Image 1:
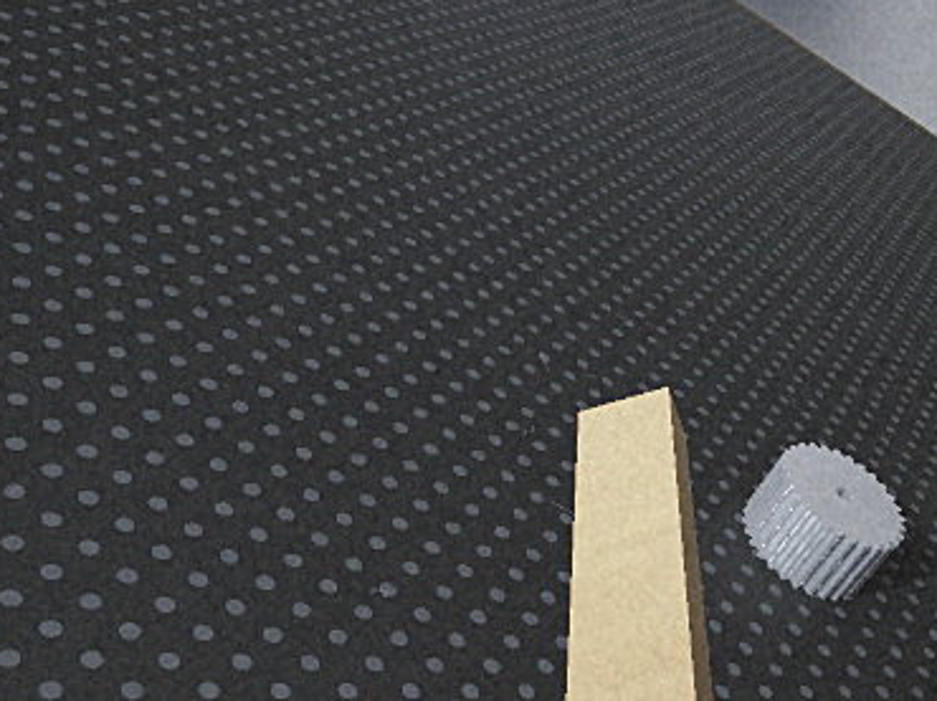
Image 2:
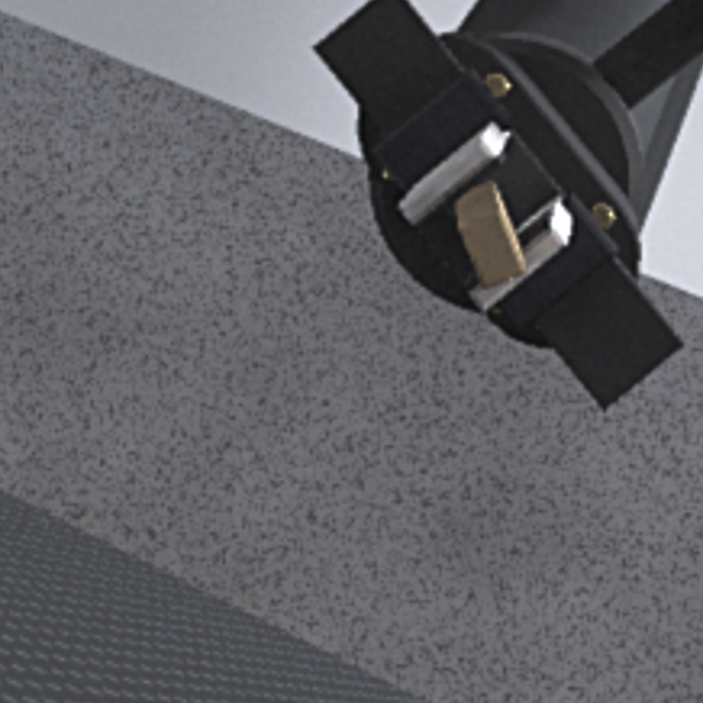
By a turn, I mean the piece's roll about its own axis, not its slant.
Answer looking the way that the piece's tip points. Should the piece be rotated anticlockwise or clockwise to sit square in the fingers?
clockwise
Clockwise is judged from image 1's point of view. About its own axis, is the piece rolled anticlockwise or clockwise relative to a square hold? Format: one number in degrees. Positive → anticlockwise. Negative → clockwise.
+17
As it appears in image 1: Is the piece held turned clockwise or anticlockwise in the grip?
anticlockwise
